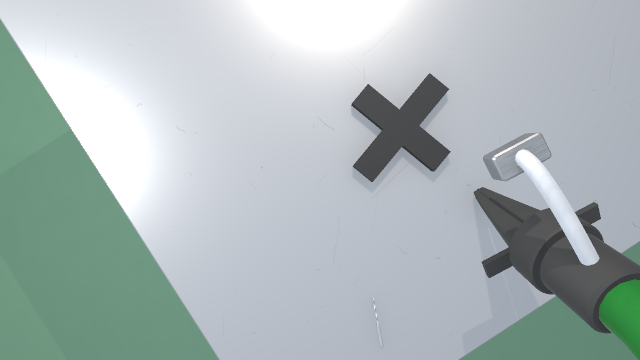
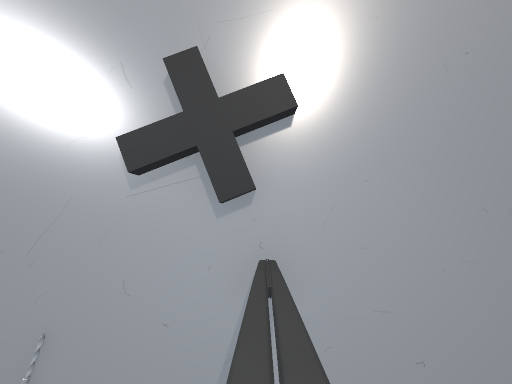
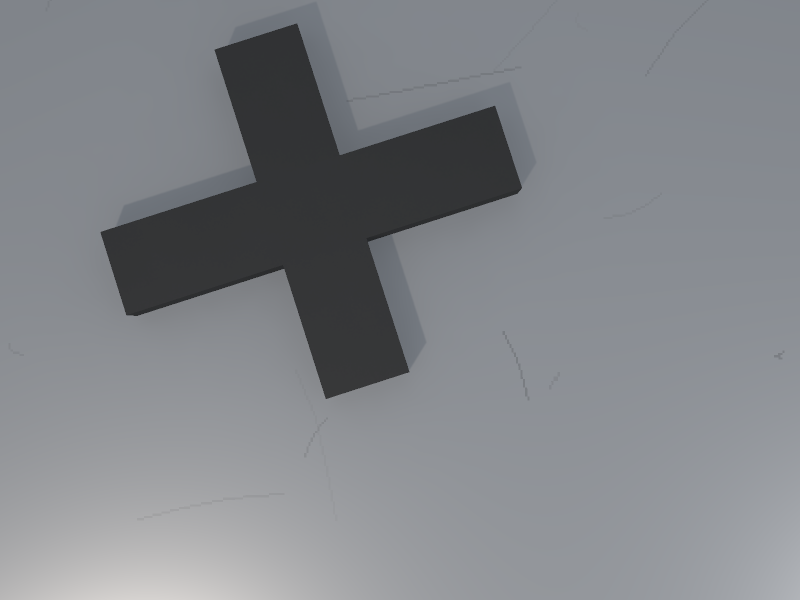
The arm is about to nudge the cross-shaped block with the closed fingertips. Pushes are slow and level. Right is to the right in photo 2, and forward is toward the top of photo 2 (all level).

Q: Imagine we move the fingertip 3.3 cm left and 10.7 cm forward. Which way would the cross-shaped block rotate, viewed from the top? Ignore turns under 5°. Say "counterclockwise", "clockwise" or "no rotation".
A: counterclockwise

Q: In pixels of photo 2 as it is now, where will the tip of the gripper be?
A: (225, 130)

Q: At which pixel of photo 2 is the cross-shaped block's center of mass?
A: (209, 125)

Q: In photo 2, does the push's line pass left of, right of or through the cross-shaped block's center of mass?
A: Right of it

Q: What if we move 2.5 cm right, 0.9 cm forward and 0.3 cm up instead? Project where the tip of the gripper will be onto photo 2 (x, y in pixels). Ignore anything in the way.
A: (300, 253)
